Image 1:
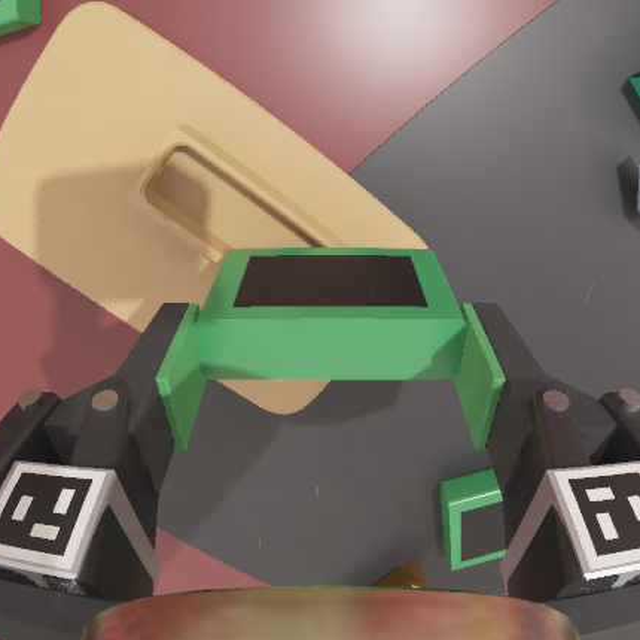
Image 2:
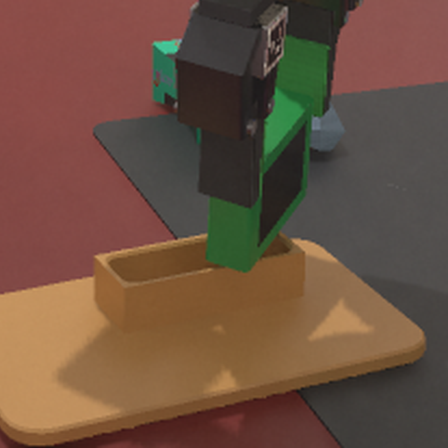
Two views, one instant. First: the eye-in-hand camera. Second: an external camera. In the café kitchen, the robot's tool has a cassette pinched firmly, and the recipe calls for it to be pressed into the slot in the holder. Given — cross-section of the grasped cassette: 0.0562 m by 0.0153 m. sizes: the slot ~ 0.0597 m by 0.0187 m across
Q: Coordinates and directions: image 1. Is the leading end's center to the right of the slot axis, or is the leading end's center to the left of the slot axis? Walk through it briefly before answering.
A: Leading end at (330, 273), slot at (246, 232)
Gap along the axis ≈ 3.1 mm
Pushed straight in, it lands at (329, 269)
Its miss has a component of 81.9 px to the right
Scale that way ≈ 3.7 px/mm
Offset = 81.9 / 3.7 = 22.1 mm
Answer: right
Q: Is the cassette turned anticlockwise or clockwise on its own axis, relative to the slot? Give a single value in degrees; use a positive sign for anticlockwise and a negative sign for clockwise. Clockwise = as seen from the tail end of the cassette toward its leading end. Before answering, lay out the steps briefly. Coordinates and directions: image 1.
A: Across its leading end, its midline runs from (227, 274) to (432, 274)
Matched to the slot, that would run from (246, 210) to (403, 330)
So it's rolled about 41° anticlockwise
Answer: 41
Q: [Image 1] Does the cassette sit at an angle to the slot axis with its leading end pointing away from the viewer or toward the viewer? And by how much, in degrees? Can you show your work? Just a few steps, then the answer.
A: If it were straight, the cassette would be seen about 21° from end-on
It's seen about 26° from end-on
Its tail end leans 26 - 21 = 5° away from the viewer, so its leading end points toward the viewer
Answer: toward, 5°
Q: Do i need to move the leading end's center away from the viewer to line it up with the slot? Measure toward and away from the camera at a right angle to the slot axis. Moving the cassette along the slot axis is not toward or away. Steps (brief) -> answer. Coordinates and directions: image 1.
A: Image 1: leading end at (330, 273), slot at (246, 232)
Image 2: leading end at (257, 225), slot at (199, 253)
Let g be the gap along the axis, d the offset away from image 1's camera, and s the offset to the right in image 1
s ≈ 22.2 mm
In image 1 it looks 4.6 mm out along the axis: 0.28 g + 0.91 d - 0.29 s = 4.6
In image 2 it looks 9.7 mm out along the axis: 0.9 g - 0.18 d + 0.4 s = 9.7
Solving: g = 3.1 mm, d = 11.2 mm
Answer: no
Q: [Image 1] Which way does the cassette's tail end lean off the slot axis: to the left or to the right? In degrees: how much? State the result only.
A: left, 5°
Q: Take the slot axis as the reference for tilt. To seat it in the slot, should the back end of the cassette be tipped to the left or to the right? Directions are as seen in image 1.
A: right
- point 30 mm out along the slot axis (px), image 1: (236, 271)
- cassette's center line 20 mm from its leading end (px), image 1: (330, 310)
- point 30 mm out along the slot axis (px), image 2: (200, 166)
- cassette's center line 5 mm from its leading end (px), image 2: (258, 211)
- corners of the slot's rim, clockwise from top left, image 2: (103, 257), (266, 226), (294, 249), (128, 283)
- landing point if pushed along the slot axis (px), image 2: (257, 233)
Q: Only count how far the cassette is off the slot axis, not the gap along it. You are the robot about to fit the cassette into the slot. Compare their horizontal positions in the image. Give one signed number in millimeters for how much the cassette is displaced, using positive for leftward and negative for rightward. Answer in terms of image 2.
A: -18.8 mm
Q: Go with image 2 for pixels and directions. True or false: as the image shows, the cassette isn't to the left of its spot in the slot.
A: True
